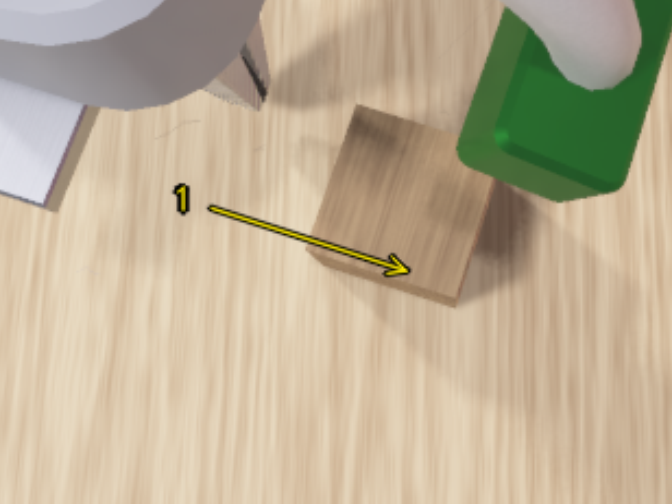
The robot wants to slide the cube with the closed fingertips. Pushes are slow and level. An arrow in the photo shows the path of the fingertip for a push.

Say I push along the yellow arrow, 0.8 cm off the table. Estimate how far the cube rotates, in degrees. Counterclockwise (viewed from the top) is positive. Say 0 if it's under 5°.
37
